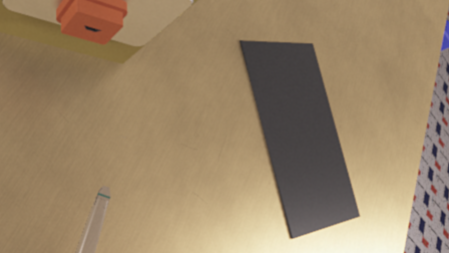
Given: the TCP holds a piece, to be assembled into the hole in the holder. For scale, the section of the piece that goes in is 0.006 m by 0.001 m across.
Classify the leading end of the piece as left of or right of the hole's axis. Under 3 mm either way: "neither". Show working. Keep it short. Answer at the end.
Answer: Leading end at [106, 186], hole at [91, 29]
Gap along the axis ≈ 69.4 mm
Pushed straight in, it lands at [100, 23]
Its miss has a component of 9.1 px right
Scale that way ≈ 2.39 px/mm
Offset = 9.1 / 2.39 = 3.8 mm
Final answer: right
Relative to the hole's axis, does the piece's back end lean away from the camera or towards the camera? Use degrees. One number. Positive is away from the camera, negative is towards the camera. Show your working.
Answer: If it were straight, the piece would be seen about 77° from end-on
It's seen about 86° from end-on
Its back end leans 86 - 77 = 9° away from the camera, so its leading end points towards the camera
Final answer: +9
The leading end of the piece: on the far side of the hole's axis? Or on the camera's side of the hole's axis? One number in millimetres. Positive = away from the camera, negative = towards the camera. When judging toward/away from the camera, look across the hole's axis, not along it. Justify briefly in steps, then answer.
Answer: Leading end at [106, 186], hole at [91, 29]
Gap along the axis ≈ 69.4 mm
Pushed straight in, it lands at [100, 23]
Its miss has a component of 5.6 px towards the camera
Scale that way ≈ 1.46 px/mm
Offset = 5.6 / 1.46 = 3.8 mm
Final answer: -3.8
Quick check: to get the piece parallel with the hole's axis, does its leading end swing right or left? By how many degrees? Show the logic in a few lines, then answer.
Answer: Leading end at [106, 186]
20 mm back along its center line: [90, 235]
If it were straight, that would be at [107, 238]
The difference has a component of 17.4 px left
At about 2.62 px/mm, that's 17.4 / 2.62 = 6.6 mm
Its back end leans asin(6.6 / 20) = 19° that way, so its leading end points right
Final answer: 19° left
